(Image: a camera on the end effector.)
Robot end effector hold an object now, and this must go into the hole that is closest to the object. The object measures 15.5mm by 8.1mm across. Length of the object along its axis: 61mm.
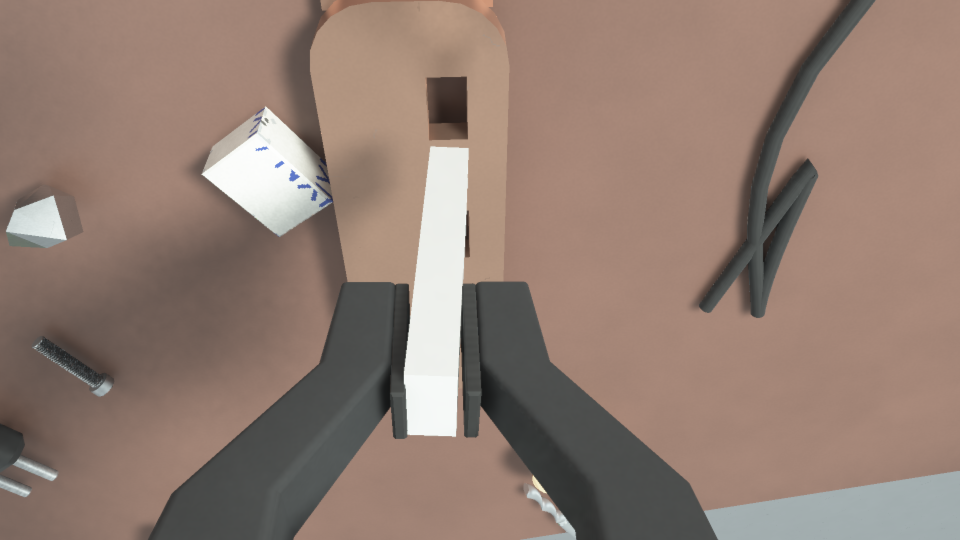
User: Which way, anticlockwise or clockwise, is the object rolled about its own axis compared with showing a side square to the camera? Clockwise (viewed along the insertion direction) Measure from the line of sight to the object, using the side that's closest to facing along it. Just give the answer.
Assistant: anticlockwise

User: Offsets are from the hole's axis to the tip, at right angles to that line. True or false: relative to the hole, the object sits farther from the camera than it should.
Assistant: True

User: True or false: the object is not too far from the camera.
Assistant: False

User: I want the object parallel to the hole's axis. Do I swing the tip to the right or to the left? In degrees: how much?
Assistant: left, 3°

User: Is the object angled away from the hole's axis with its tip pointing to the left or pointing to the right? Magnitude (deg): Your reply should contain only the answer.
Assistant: right, 3°
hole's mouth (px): (447, 109)
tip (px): (449, 177)
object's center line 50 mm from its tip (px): (435, 352)
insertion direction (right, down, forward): [-0.05, -0.69, 0.73]
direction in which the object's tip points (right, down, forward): [0.02, -0.68, 0.73]
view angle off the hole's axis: 31°
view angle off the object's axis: 36°
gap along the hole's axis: 25.6 mm
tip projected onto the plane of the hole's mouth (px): (447, 115)
